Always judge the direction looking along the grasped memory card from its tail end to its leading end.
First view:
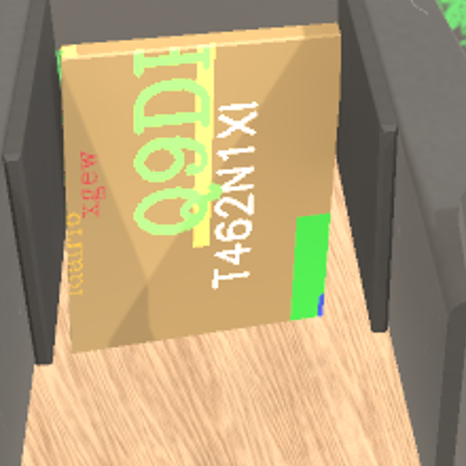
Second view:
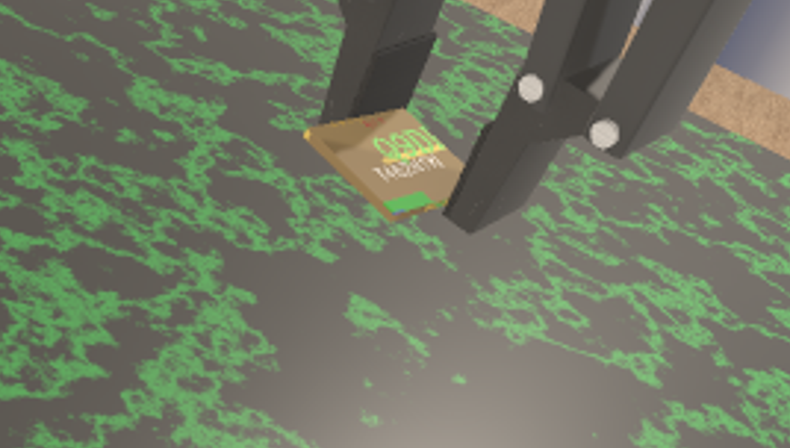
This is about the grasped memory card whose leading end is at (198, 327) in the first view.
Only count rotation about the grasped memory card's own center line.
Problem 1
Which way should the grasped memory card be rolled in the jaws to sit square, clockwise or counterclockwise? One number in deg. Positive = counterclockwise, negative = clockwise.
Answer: -7
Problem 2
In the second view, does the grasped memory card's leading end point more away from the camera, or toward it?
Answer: Toward
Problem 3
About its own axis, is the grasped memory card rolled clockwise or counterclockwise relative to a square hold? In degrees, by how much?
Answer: Counterclockwise, 7°
